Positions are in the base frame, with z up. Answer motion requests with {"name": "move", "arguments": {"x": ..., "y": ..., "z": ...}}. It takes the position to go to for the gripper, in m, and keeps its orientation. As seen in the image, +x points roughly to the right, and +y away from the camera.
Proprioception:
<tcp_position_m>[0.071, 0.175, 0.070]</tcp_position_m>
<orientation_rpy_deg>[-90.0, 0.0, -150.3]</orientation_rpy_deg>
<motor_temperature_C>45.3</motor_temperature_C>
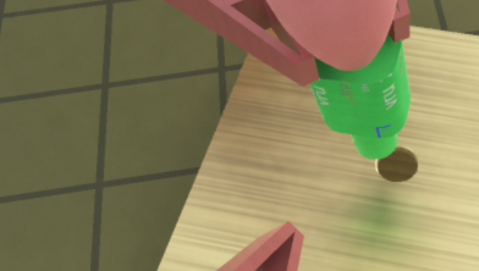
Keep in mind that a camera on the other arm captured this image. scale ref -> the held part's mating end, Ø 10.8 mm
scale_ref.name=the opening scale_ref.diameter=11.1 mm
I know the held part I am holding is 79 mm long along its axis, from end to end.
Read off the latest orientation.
[-90.0, 0.0, -150.3]
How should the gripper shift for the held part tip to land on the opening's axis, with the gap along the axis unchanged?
{"name": "move", "arguments": {"x": 0.076, "y": 0.177, "z": 0.070}}
